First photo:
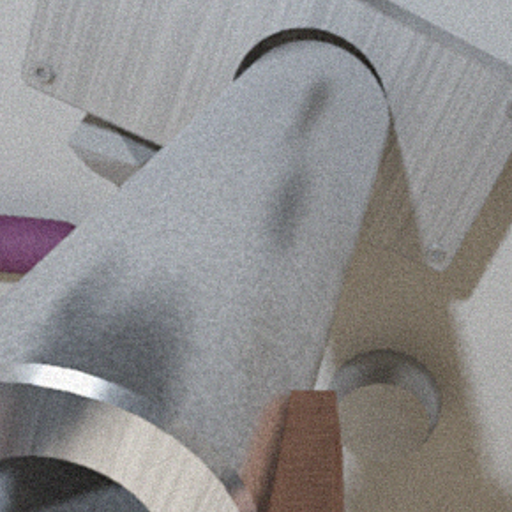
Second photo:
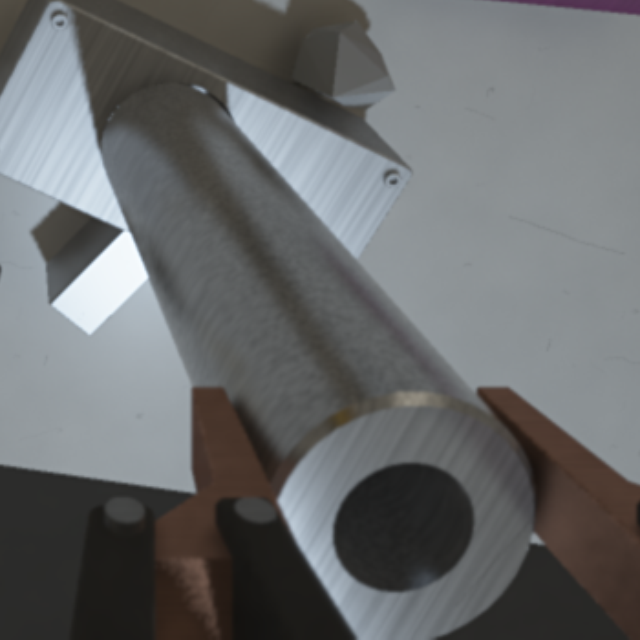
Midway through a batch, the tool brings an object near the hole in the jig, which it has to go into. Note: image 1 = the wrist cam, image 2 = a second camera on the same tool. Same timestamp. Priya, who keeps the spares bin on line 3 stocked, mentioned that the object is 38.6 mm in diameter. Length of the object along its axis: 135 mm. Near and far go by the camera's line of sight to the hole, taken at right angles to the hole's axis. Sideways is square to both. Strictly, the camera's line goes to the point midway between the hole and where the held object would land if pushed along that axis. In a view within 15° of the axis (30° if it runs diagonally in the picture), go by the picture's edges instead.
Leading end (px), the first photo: [313, 120]
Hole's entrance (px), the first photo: [309, 111]
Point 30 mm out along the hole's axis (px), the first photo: [290, 140]
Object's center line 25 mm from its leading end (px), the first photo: [293, 153]
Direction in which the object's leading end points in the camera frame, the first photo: [0.05, -0.52, 0.85]
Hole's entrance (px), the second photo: [170, 147]
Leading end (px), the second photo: [167, 147]
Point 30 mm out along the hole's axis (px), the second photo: [191, 200]
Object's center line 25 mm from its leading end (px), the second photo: [190, 184]
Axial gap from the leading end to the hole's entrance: 3.1 mm
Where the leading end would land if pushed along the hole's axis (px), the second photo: [165, 143]
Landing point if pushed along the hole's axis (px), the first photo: [315, 117]
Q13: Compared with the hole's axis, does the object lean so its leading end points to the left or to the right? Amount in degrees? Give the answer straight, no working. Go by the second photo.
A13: 4 degrees left
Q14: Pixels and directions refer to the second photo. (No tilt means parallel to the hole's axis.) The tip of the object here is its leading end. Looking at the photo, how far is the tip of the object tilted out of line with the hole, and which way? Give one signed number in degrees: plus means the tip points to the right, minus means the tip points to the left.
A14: -4°
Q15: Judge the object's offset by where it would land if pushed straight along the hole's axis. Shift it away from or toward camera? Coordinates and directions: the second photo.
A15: Away
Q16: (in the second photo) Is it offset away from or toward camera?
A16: Toward
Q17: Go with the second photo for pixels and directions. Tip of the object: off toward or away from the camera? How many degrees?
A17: Away, 3°
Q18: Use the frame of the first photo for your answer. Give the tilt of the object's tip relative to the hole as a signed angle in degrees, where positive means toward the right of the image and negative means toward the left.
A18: +3°
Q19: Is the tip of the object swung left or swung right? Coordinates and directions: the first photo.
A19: It's swung right.
